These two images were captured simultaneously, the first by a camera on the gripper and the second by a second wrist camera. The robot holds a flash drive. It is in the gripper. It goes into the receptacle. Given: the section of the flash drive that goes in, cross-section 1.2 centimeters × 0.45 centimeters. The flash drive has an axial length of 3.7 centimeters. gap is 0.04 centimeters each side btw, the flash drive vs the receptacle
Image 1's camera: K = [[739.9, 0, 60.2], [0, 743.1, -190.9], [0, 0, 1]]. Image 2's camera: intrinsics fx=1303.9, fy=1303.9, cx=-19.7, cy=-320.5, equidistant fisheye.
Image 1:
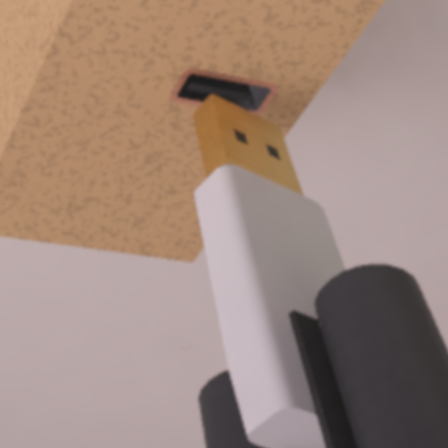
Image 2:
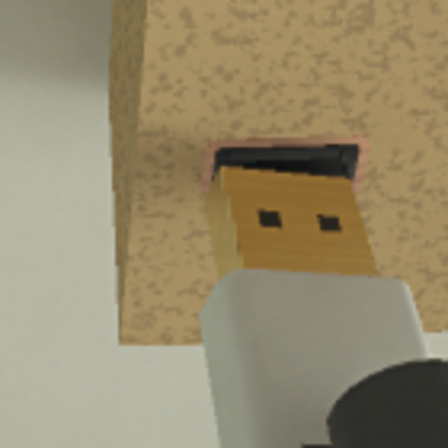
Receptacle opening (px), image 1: (223, 92)
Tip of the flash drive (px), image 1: (236, 119)
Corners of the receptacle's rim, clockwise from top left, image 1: (189, 72), (272, 88), (256, 112), (174, 97)
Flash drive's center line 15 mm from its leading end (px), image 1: (265, 221)
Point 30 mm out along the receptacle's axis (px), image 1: (292, 331)
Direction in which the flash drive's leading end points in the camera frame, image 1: [-0.01, -0.43, 0.90]
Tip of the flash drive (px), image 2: (277, 188)
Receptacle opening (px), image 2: (285, 167)
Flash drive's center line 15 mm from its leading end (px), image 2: (311, 329)
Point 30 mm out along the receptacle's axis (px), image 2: (339, 445)
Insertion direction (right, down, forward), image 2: [0.05, -0.36, 0.93]
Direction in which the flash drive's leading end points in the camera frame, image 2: [-0.01, -0.43, 0.90]
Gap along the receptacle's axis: 3.5 mm
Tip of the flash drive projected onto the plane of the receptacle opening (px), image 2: (271, 161)
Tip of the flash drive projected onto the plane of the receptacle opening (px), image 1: (229, 98)
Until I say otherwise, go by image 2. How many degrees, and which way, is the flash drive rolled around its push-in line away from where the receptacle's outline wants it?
14° clockwise.
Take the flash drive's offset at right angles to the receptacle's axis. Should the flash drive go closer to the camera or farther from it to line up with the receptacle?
Farther
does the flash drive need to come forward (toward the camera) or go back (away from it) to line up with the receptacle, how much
back, 1.1 mm
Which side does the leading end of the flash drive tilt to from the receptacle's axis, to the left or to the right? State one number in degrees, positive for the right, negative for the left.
-2
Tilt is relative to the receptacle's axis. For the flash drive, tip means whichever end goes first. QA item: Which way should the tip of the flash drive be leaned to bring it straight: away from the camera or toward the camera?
The tip should be leaned 5° away from the camera.
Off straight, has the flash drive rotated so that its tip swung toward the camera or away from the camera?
Toward the camera
